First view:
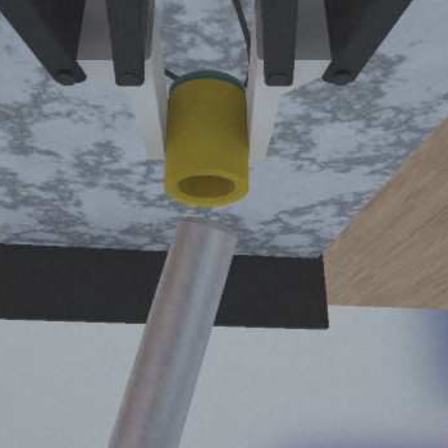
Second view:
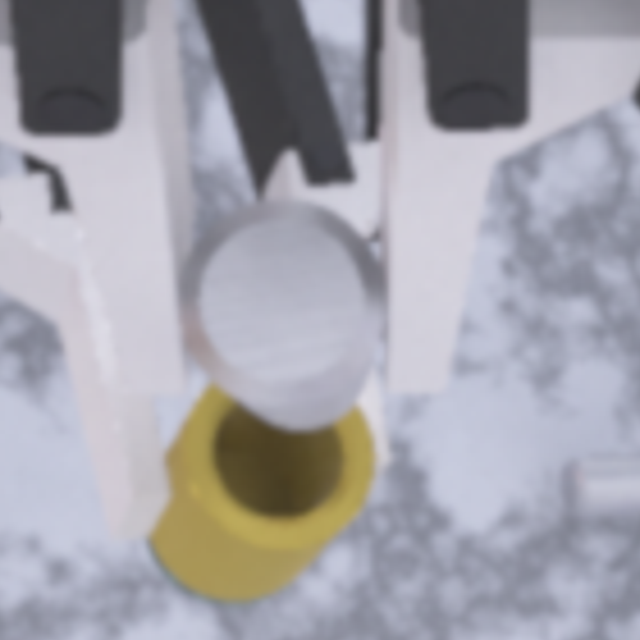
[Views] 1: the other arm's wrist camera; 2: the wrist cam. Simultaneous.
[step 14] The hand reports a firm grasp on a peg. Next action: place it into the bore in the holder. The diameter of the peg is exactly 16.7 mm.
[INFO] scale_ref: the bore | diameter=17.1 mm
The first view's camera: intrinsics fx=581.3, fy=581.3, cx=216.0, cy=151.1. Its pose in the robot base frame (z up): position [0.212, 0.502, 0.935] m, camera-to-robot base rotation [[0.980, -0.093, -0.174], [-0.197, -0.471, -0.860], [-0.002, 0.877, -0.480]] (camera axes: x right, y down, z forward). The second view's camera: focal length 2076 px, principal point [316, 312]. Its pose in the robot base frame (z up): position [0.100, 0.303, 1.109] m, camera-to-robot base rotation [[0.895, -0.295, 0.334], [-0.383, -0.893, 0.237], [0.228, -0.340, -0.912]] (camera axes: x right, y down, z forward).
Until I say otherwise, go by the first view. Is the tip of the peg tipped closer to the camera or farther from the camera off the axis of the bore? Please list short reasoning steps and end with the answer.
If it were straight, the peg would be seen about 68° from end-on
It's seen about 82° from end-on
Its tail end leans 82 - 68 = 14° farther from the camera, so its tip points closer to the camera
Final answer: closer
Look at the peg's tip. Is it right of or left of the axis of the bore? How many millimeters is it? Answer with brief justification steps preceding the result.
Tip at [209, 223], bore at [206, 190]
Gap along the axis ≈ 13.5 mm
Pushed straight in, it lands at [209, 179]
Its miss has a component of 3.3 px right
Scale that way ≈ 3.48 px/mm
Offset = 3.3 / 3.48 = 0.9 mm
Final answer: right, 0.9 mm
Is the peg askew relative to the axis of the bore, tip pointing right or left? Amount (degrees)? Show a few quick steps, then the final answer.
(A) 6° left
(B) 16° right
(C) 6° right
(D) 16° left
Tip at [209, 223]
50 mm back along its center line: [152, 416]
If it were straight, that would be at [208, 428]
The difference has a component of 58.5 px left
At about 4.19 px/mm, that's 58.5 / 4.19 = 14.0 mm
Its tail end leans asin(14.0 / 50) = 16° that way, so its tip points right
Final answer: B
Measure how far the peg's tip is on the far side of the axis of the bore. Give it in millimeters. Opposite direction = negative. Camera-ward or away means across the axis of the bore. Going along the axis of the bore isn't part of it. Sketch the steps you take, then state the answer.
The first view: tip at [209, 223], bore at [206, 190]
The second view: tip at [301, 361], bore at [281, 451]
Let g be the gap along the axis, d the offset away from the first view's camera, and s the offset to the right in the first view
s ≈ 0.9 mm
In the first view it looks 9.1 mm out along the axis: 0.91 g + 0.42 d = 9.1
In the second view it looks 10.2 mm out along the axis: 0.35 g - 0.65 d + 0.68 s = 10.2
Solving: g = 13.5 mm, d = -7.5 mm
Final answer: -7.5
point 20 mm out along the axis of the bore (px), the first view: [205, 255]
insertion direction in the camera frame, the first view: [0.00, -0.88, 0.48]
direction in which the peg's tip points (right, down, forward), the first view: [0.28, -0.93, 0.25]
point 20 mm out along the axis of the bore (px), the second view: [317, 403]
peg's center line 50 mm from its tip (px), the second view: [292, 333]
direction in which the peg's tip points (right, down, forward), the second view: [0.01, 0.08, 1.00]
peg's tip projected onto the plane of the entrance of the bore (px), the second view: [277, 394]
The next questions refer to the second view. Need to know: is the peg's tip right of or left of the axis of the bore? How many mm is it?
left, 0.5 mm
